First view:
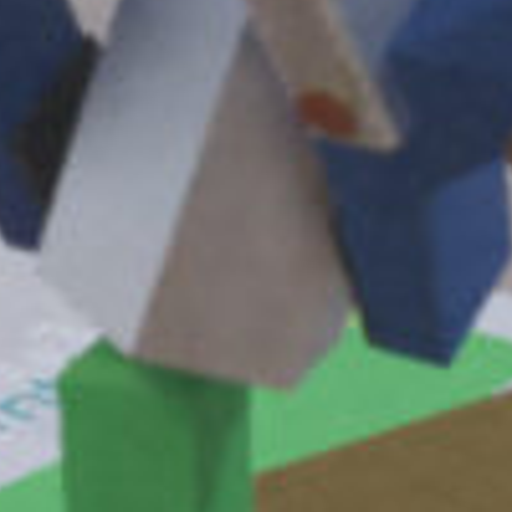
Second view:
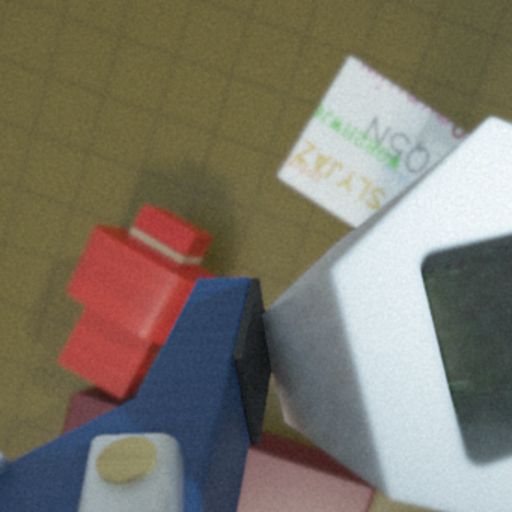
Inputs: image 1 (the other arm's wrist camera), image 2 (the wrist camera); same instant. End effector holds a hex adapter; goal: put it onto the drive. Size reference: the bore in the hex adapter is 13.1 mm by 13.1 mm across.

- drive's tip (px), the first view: (154, 343)
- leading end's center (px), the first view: (190, 309)
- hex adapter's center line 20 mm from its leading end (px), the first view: (269, 84)
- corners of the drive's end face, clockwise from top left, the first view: (68, 358), (120, 314), (236, 328), (190, 374)
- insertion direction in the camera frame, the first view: [-0.02, 0.91, 0.42]
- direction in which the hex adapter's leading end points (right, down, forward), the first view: [-0.35, 0.83, 0.44]
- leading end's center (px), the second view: (359, 347)
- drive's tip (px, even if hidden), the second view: (330, 338)
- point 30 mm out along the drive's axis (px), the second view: (285, 371)
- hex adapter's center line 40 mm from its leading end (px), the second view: (485, 339)
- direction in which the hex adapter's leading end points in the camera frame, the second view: [-0.27, -0.01, 0.96]
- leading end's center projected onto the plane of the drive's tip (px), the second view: (362, 343)
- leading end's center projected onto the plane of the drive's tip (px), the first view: (192, 356)
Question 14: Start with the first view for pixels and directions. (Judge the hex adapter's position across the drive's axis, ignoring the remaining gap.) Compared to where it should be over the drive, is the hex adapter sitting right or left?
right
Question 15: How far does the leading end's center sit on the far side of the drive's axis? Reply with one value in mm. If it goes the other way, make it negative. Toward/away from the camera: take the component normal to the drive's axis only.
-3.1
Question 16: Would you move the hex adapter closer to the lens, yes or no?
No
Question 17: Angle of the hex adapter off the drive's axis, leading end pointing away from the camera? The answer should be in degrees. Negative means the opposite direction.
5
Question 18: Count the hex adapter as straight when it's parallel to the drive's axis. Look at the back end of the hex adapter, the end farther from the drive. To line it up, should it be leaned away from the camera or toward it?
Away
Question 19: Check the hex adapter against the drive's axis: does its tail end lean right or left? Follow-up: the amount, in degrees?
right, 19°
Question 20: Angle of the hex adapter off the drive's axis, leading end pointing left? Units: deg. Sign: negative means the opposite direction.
19
